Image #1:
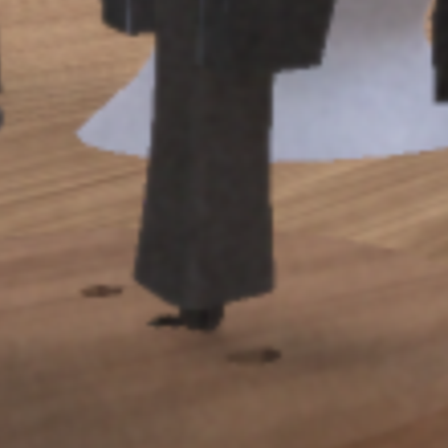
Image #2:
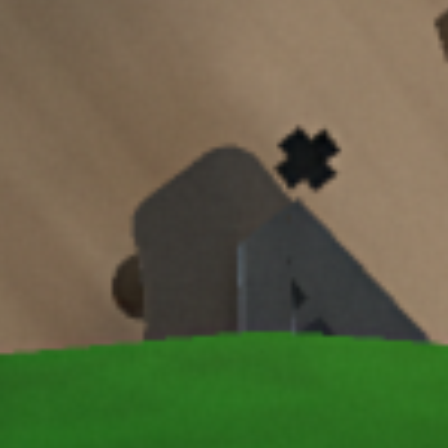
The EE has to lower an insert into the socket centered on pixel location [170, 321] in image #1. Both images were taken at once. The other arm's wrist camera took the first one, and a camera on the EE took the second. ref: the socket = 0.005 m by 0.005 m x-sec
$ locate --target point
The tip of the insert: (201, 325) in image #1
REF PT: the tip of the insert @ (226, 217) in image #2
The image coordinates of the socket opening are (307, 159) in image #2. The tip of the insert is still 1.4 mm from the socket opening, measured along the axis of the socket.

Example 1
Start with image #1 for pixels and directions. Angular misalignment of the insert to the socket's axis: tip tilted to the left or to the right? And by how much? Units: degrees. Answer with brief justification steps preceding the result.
Tip at (201, 325)
20 mm back along its center line: (210, 140)
If it were straight, that would be at (193, 132)
The difference has a component of 16.6 px to the right
At about 10.16 px/mm, that's 16.6 / 10.16 = 1.6 mm
Its back end leans asin(1.6 / 20) = 5° that way, so its tip points to the left
Answer: Left, 5°
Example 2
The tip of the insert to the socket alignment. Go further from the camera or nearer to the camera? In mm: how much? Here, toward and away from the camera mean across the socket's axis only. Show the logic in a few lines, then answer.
Image #1: tip at (201, 325), socket at (170, 321)
Image #2: tip at (226, 217), socket at (307, 159)
Let g be the gap along the axis, d the offset away from image #1's camera, and s the offset to the right in image #1
s ≈ 3.2 mm
In image #1 it looks -0.6 mm out along the axis: 0.96 g + 0.28 d = -0.6
In image #2 it looks -7.5 mm across the axis (right is positive): 0.79 d - 0.61 s = -7.5
Solving: g = 1.4 mm, d = -7.0 mm
Answer: Further, 7.0 mm
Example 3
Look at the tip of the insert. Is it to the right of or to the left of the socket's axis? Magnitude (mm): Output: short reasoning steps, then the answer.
Tip at (201, 325), socket at (170, 321)
Gap along the axis ≈ 1.4 mm
Pushed straight in, it lands at (202, 338)
Its miss has a component of 30.4 px to the right
Scale that way ≈ 9.5 px/mm
Offset = 30.4 / 9.5 = 3.2 mm
Answer: Right, 3.2 mm
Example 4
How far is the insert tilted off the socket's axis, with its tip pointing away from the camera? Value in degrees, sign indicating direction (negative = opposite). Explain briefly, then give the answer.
If it were straight, the insert would be seen about 74° from end-on
It's seen about 64° from end-on
Its back end leans 74 - 64 = 10° nearer to the camera, so its tip points further from the camera
Answer: 10
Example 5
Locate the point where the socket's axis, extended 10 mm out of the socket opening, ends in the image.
(166, 230)
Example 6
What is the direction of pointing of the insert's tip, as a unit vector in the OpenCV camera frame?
[-0.06, 0.91, 0.40]
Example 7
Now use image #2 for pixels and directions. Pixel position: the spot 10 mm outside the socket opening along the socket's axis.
(334, 186)
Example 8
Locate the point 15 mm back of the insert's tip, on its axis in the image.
(228, 286)
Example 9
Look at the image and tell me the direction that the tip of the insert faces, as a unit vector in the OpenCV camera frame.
[-0.01, -0.41, 0.91]
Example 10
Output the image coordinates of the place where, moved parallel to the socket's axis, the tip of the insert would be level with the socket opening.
(223, 213)
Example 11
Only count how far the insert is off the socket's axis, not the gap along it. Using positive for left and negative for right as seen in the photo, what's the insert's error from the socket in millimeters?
+6.6 mm
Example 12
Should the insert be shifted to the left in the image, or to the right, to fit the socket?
It should be shifted to the right.
